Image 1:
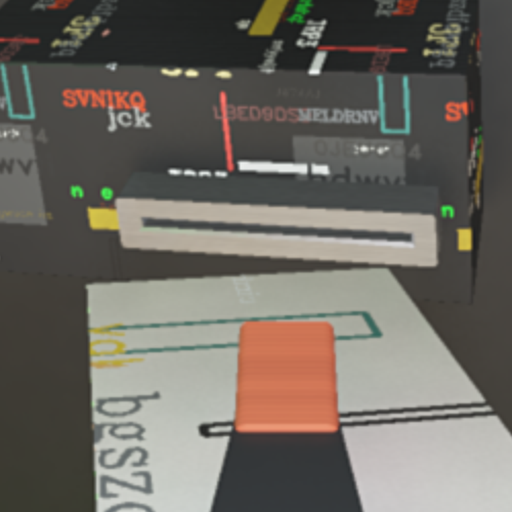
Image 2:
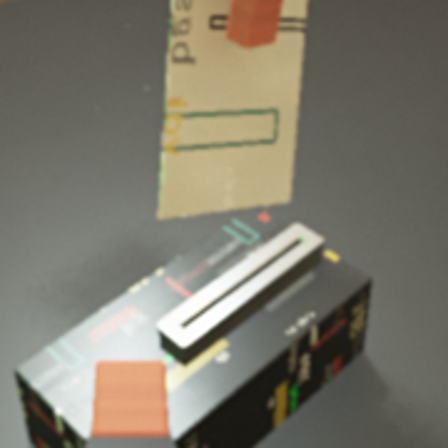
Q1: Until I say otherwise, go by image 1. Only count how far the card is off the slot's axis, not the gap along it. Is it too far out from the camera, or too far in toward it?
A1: Too far in toward the camera, 6.8 mm.

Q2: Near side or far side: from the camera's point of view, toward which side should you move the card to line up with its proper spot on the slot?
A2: Far side

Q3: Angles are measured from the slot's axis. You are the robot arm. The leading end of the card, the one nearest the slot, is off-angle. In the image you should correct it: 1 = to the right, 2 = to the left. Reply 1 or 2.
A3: 1

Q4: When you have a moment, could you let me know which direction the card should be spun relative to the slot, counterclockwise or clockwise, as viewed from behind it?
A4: Counterclockwise

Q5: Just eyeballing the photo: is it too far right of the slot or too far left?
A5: It's too far left.

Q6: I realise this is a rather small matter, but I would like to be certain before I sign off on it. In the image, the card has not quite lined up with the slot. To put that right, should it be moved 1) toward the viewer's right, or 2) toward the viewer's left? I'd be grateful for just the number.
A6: 1

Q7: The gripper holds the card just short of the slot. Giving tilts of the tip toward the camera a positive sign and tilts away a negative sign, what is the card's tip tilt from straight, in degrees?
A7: -24°

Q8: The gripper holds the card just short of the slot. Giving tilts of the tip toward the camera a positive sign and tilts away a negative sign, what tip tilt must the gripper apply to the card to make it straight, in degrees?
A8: +24°
